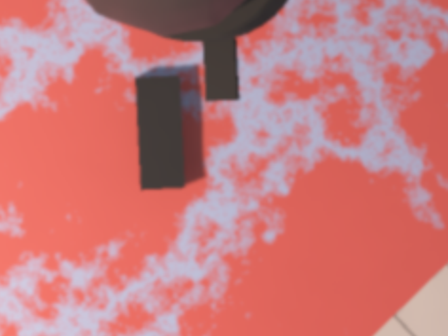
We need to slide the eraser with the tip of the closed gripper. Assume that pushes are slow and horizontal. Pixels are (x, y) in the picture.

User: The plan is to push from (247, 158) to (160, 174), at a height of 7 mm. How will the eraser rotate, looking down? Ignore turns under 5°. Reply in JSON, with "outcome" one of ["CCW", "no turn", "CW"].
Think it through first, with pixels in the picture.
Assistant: In the picture, it goes mostly left.
The center of mass is at (160, 132).
The push's line passes below the center of mass.
Pushing left, below the center of mass, turns it clockwise.
Answer: {"outcome": "CW"}
